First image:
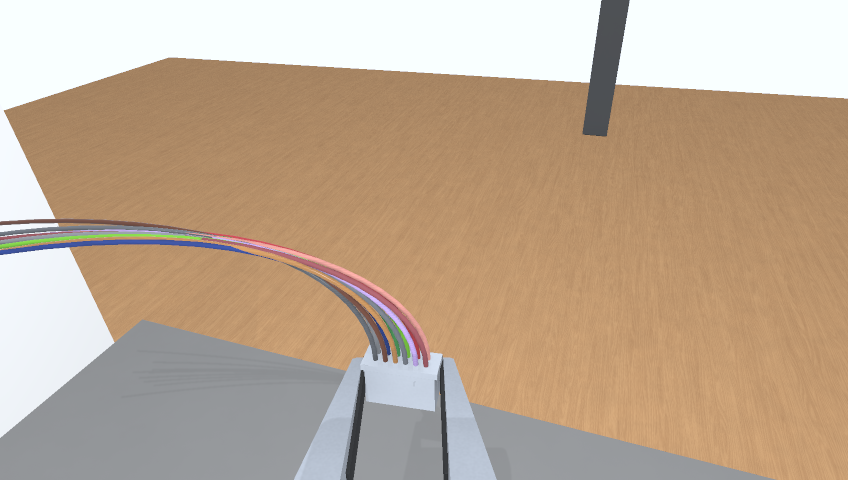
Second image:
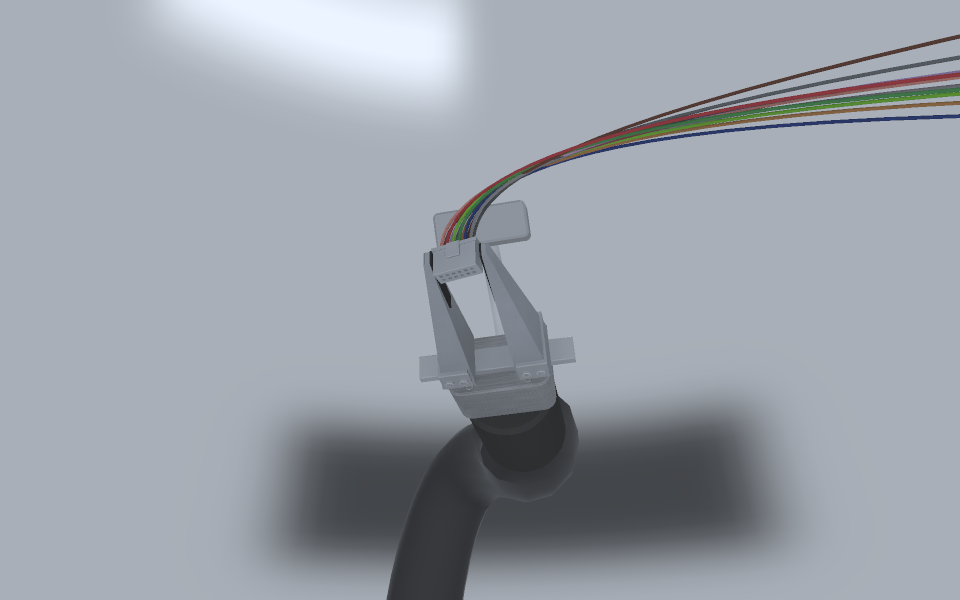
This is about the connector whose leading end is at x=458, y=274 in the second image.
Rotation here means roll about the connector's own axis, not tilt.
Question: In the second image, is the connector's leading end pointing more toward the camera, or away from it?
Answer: Toward
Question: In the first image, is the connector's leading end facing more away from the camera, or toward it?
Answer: Away
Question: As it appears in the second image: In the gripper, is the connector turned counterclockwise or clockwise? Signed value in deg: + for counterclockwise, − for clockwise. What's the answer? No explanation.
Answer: 12
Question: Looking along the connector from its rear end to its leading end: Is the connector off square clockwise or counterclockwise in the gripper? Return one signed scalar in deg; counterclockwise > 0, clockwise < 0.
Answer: -12
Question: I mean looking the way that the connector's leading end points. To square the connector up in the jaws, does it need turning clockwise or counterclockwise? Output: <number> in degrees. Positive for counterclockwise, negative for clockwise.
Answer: 12
